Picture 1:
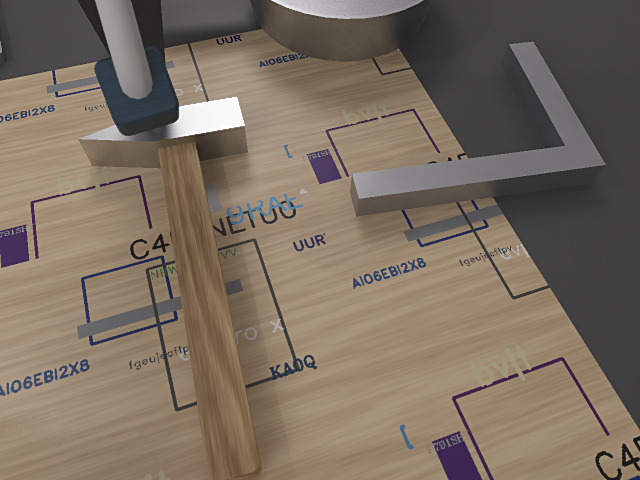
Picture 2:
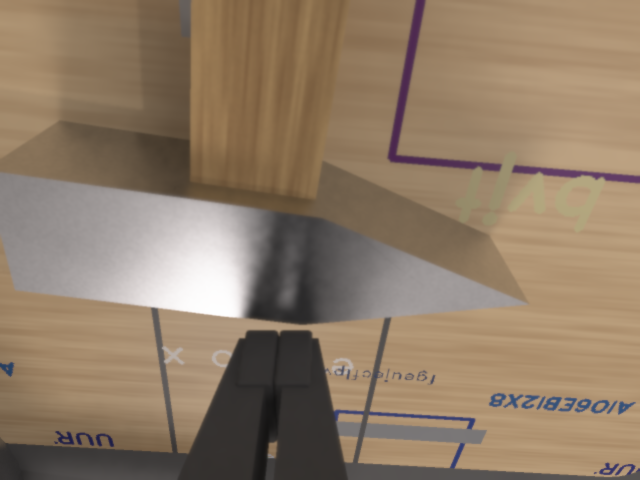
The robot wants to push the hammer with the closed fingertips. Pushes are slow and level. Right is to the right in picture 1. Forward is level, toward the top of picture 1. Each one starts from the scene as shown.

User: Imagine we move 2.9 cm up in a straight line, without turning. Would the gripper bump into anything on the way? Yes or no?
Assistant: No

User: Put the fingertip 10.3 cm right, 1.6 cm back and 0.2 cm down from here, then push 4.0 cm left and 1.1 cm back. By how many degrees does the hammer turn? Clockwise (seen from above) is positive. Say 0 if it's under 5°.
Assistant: 0

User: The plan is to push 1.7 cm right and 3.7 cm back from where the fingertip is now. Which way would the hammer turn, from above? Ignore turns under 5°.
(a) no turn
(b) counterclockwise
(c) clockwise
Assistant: b

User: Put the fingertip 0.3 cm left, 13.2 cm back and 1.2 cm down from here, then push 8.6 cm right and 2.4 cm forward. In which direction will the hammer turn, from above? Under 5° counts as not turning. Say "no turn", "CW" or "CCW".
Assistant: CCW

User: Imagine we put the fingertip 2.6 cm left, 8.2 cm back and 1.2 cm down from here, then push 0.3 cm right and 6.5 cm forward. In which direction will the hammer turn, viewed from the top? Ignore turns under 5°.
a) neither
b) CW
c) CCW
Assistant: b

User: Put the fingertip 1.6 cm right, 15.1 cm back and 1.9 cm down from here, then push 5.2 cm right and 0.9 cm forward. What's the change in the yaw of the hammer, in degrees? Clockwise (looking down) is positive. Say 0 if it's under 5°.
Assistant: -20

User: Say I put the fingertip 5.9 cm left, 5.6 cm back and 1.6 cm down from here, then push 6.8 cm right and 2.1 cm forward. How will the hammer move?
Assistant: It slides, and turns clockwise by about 15° (seen from above).

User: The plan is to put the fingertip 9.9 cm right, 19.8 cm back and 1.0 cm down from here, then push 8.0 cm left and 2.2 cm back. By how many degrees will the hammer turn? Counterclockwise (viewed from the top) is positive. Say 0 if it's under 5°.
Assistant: -23

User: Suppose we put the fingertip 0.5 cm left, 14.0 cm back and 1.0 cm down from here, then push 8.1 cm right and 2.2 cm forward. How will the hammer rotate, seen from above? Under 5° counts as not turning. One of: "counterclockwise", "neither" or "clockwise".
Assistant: counterclockwise

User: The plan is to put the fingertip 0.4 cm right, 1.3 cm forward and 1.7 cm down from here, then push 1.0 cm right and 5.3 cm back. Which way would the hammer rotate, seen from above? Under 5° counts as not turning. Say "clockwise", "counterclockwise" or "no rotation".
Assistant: counterclockwise

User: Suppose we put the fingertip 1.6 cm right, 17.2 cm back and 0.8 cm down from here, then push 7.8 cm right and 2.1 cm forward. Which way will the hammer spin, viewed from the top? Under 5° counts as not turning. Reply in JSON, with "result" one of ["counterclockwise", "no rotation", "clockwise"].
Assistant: {"result": "counterclockwise"}

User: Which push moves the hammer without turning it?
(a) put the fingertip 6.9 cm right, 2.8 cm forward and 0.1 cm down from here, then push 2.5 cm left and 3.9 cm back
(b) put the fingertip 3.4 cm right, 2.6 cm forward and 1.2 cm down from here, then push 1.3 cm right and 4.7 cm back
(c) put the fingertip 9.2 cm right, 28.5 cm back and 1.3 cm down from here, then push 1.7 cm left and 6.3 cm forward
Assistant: (c)
